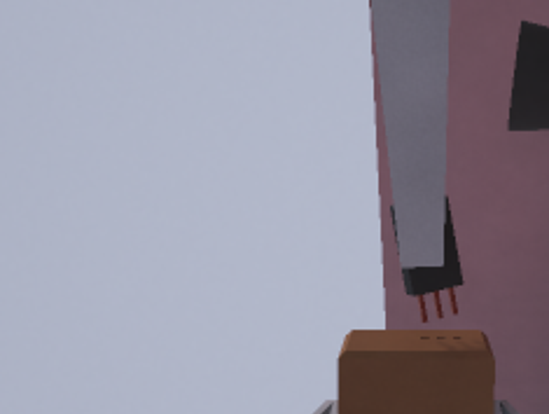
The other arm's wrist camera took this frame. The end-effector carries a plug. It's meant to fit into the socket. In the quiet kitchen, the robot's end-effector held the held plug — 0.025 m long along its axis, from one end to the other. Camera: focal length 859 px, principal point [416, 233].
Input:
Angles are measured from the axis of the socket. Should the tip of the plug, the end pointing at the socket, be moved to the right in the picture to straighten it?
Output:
No
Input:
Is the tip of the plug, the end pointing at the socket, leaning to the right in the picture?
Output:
Yes
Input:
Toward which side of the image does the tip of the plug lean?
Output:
Right
